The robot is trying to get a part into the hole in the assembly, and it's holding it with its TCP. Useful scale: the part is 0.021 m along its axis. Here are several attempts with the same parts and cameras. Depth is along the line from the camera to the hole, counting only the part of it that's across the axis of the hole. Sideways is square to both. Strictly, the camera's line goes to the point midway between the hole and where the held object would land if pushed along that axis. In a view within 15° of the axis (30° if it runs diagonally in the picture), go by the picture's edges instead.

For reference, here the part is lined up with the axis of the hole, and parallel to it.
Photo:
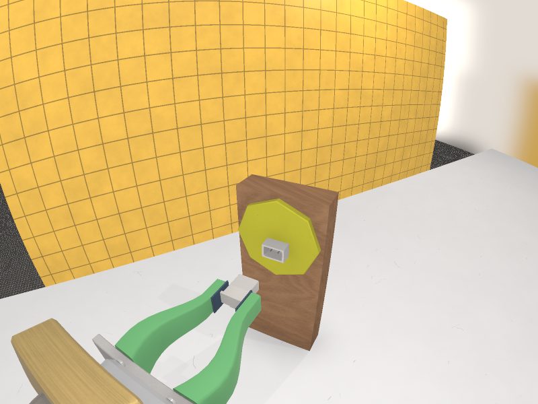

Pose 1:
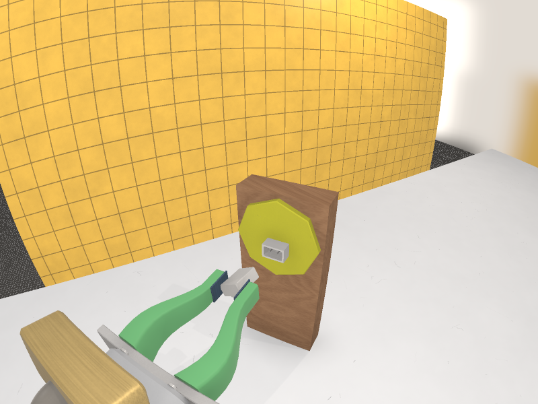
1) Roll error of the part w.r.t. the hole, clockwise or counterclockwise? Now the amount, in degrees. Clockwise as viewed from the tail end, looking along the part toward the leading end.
Counterclockwise, 29°

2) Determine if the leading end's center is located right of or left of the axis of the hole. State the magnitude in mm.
Left, 4.0 mm

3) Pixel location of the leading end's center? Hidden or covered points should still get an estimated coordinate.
(249, 272)

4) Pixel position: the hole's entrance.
(272, 253)

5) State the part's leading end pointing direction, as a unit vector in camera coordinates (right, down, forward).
[0.53, -0.38, 0.75]

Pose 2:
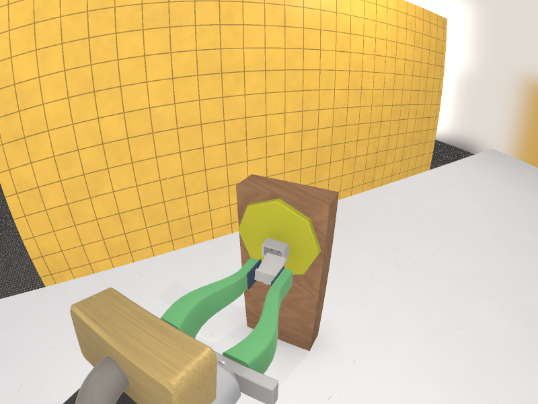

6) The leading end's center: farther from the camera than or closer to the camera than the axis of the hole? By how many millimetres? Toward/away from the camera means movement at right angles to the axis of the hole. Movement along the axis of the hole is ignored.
Closer, 2.6 mm

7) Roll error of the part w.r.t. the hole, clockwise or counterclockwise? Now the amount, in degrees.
Clockwise, 6°

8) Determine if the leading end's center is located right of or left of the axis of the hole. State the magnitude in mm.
Right, 4.8 mm

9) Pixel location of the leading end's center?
(276, 259)

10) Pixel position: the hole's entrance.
(272, 253)

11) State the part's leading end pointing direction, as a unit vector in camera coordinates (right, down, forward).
[0.33, -0.45, 0.83]

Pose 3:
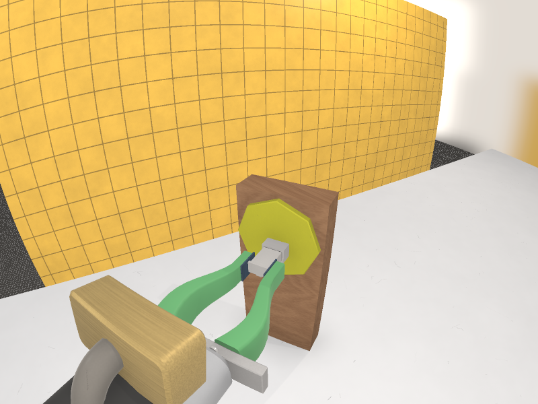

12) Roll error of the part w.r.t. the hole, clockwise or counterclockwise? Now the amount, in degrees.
0°

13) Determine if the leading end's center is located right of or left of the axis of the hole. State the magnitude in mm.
0.0 mm

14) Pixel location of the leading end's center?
(272, 253)

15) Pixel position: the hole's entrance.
(272, 253)

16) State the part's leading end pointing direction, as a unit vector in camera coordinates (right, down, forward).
[0.47, -0.41, 0.78]

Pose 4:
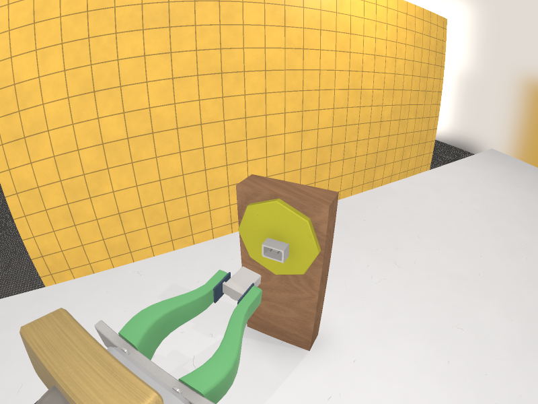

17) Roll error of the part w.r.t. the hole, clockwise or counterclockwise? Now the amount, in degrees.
Clockwise, 6°

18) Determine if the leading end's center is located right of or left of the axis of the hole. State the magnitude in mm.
Left, 1.7 mm

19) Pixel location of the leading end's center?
(251, 274)

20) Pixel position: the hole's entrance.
(272, 253)

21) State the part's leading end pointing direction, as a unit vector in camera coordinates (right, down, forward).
[0.52, -0.41, 0.75]

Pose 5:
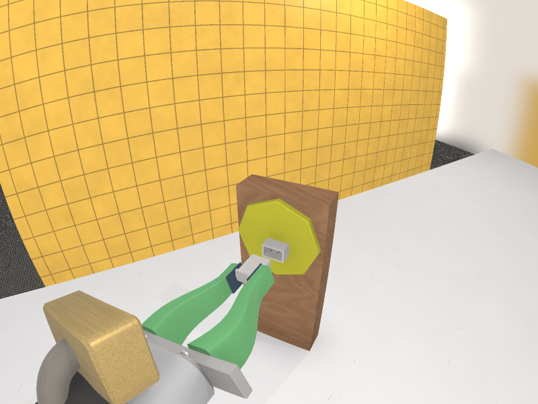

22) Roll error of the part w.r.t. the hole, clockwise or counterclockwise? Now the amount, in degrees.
Clockwise, 1°

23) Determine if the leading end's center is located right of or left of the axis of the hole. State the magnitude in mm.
Left, 2.7 mm

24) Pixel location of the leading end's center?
(261, 261)

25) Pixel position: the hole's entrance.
(272, 253)

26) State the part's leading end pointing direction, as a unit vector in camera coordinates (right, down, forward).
[0.47, -0.42, 0.78]

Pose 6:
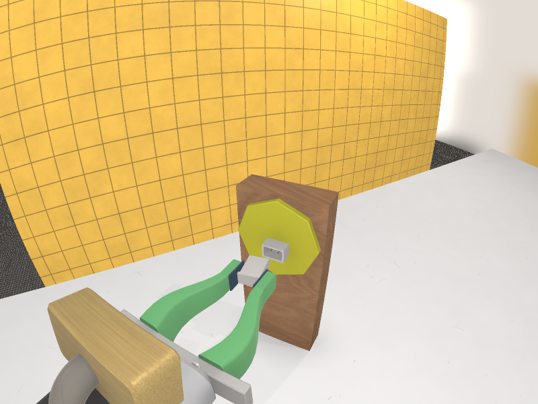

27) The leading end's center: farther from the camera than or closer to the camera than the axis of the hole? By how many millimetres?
Farther, 2.3 mm

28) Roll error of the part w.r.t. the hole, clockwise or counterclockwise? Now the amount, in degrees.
0°

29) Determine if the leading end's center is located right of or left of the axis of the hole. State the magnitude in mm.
Left, 3.9 mm

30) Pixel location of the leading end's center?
(259, 261)

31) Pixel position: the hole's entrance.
(272, 253)

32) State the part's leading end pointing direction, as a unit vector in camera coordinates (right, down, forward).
[0.30, -0.46, 0.83]

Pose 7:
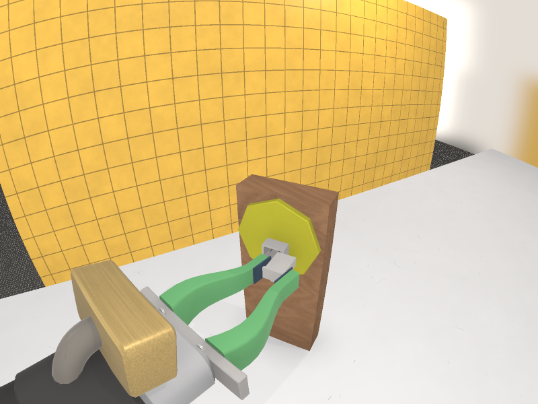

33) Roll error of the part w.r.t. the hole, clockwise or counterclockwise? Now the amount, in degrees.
0°

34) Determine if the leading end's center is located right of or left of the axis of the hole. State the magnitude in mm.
Right, 10.4 mm

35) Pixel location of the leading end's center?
(286, 258)

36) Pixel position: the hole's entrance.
(272, 253)

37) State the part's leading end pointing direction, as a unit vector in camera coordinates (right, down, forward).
[0.47, -0.40, 0.79]
